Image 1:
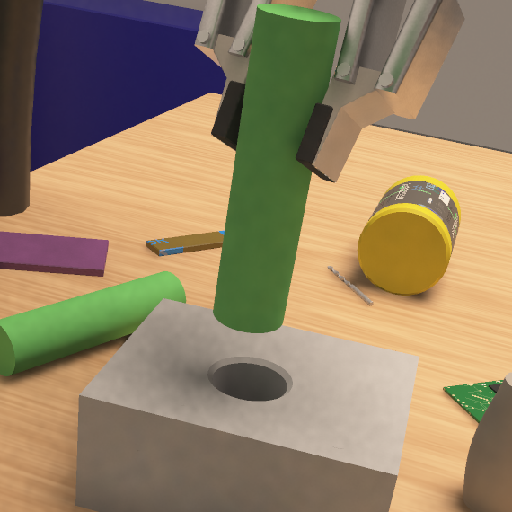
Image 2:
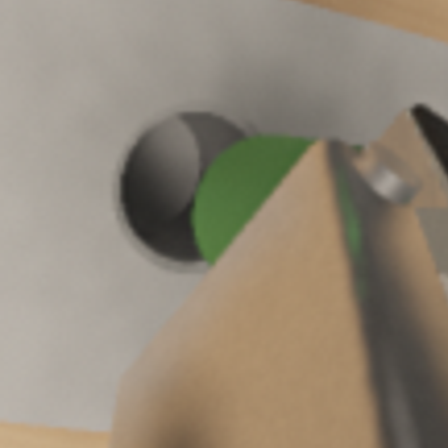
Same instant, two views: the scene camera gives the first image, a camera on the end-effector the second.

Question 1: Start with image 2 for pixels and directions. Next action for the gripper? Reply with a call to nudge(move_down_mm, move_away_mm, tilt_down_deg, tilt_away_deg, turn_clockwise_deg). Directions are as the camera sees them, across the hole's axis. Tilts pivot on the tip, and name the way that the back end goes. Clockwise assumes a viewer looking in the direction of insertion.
nudge(0.4, -4.4, 0, 2, 0)
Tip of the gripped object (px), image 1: (248, 315)
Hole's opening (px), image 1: (250, 377)
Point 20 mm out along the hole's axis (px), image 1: (256, 334)
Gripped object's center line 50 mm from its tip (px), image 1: (268, 193)
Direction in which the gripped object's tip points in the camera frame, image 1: [-0.15, 0.86, 0.49]
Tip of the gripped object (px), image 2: (270, 214)
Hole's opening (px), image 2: (197, 188)
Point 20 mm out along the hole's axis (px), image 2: (233, 202)
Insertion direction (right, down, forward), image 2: [-0.24, -0.17, 0.96]
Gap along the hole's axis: 27 mm
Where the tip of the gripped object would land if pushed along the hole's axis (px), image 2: (217, 194)
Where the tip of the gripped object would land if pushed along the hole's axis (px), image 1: (240, 374)
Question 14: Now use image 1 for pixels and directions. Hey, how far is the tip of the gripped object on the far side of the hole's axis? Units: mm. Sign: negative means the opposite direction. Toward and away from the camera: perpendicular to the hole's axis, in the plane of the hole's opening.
1
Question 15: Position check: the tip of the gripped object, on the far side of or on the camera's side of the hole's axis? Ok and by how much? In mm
Far side, 1 mm
